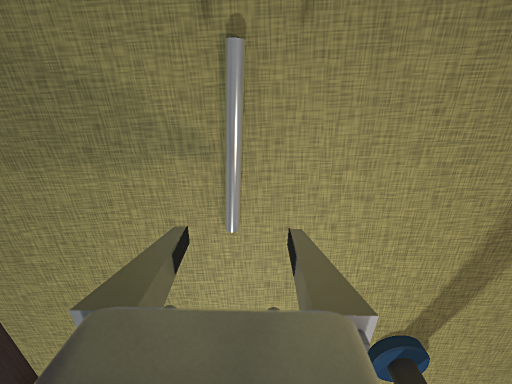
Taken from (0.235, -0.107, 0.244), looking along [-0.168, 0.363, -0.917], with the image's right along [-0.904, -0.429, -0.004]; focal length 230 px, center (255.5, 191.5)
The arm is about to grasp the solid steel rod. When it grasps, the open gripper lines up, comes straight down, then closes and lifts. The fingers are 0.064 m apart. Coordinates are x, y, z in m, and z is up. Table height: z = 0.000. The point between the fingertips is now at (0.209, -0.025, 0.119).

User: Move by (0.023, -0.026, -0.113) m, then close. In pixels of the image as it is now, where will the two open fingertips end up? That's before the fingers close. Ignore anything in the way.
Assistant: (205, 145) and (266, 146)

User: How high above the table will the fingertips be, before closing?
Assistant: 0.006 m

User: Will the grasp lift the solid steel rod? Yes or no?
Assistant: Yes

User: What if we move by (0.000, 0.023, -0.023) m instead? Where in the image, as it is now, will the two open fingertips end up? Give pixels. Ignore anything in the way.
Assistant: (187, 239) and (270, 241)

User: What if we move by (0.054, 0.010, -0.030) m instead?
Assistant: (125, 195) and (212, 197)
